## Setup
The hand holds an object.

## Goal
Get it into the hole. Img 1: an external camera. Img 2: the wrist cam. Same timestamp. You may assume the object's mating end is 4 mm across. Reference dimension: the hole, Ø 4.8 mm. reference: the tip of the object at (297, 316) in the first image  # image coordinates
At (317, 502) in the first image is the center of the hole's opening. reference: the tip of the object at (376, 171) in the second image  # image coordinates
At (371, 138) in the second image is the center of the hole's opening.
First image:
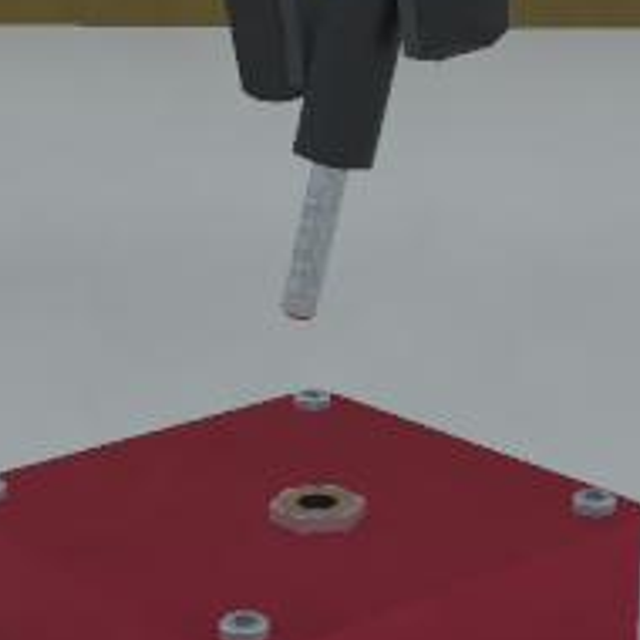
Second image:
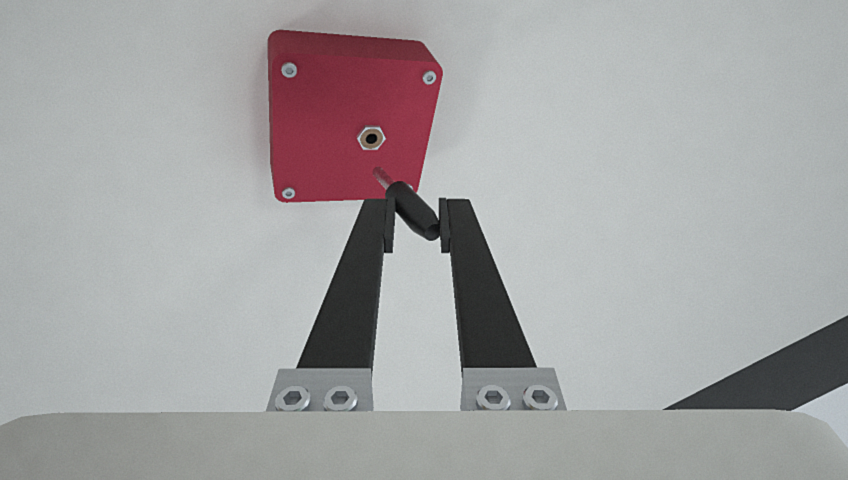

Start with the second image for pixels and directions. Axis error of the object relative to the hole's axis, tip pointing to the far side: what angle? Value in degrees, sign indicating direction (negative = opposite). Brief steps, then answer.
Tip at (376, 171)
30 mm back along its center line: (413, 210)
If it were straight, that would be at (398, 225)
The difference has a component of 6.8 px to the near side
At about 2.34 px/mm, that's 6.8 / 2.34 = 2.9 mm
Its tail end leans asin(2.9 / 30) = 6° that way, so its tip points to the far side
So: 6
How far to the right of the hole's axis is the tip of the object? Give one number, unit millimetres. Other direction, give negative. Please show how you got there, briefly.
Tip at (376, 171), hole at (371, 138)
Gap along the axis ≈ 21.5 mm
Pushed straight in, it lands at (364, 139)
Its miss has a component of 7.0 px left
Scale that way ≈ 2.59 px/mm
Offset = 7.0 / 2.59 = 2.7 mm
So: -2.7
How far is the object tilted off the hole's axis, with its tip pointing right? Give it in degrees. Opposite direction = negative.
-12
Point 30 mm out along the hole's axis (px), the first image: (315, 245)
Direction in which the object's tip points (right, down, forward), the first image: [-0.20, 0.92, 0.33]
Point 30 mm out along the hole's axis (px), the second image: (390, 184)
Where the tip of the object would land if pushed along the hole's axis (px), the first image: (299, 495)
